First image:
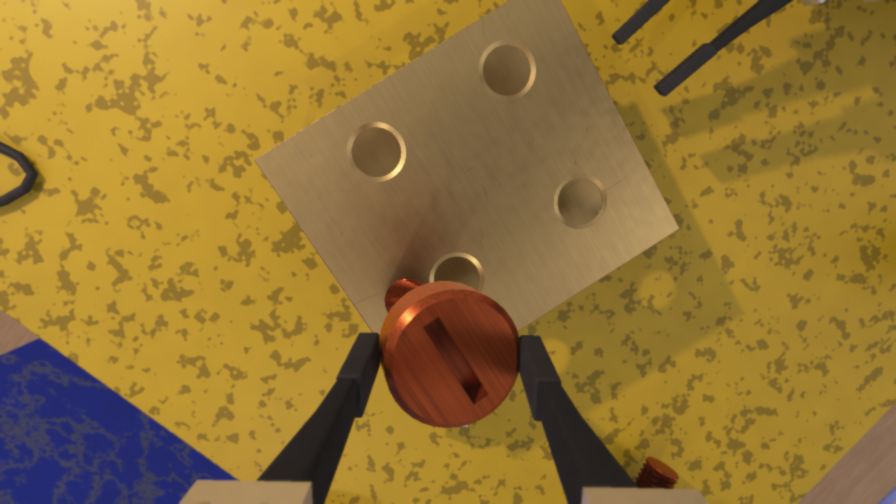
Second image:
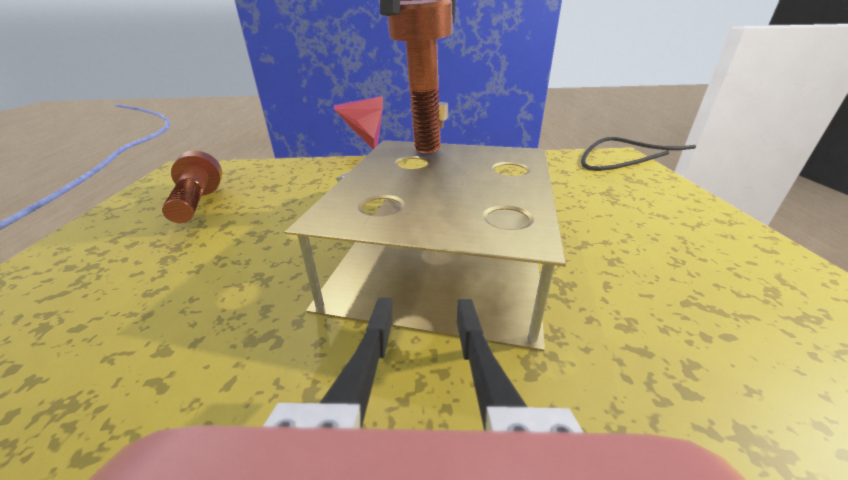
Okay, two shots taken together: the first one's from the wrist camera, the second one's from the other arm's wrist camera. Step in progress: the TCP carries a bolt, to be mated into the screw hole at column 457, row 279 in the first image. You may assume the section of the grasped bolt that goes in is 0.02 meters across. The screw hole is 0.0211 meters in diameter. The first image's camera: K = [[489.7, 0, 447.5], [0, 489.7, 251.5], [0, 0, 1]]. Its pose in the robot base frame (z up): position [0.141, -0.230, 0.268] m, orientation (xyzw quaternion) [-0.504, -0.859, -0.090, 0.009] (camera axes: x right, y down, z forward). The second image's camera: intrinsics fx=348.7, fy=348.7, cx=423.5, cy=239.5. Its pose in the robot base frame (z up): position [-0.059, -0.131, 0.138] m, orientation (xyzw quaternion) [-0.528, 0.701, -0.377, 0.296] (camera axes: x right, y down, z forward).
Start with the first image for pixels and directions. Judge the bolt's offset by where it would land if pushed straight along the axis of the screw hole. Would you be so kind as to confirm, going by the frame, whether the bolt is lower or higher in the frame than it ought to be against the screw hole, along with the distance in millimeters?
Lower, 8.1 mm
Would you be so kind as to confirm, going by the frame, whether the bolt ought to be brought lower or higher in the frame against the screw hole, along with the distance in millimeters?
Higher, 8.1 mm
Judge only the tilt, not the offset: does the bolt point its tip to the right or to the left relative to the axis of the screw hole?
Left
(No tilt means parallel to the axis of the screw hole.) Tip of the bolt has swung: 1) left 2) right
1
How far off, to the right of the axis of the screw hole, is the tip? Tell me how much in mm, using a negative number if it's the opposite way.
-23.0
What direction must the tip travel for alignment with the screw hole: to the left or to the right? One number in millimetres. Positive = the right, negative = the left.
23.0
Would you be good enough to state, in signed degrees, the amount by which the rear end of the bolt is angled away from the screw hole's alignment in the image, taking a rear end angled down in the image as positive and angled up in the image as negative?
-3°
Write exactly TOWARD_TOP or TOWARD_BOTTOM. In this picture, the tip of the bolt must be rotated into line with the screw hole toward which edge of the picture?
TOWARD_TOP
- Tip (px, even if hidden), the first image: x=406, y=299
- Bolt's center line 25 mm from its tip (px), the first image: x=415, y=311
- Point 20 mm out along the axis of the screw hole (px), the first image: x=463, y=289
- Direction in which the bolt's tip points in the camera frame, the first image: [-0.23, -0.08, 0.97]
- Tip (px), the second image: x=427, y=147
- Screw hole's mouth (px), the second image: x=412, y=162
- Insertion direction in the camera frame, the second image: [0.02, 0.84, 0.54]
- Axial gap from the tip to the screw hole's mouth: 2.6 mm
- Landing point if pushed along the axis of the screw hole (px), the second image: x=427, y=151
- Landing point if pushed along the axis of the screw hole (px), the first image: x=406, y=298
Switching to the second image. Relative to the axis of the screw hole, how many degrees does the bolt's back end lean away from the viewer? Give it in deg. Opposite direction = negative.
-7
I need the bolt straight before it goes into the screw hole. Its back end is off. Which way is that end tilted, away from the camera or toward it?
Toward the camera.
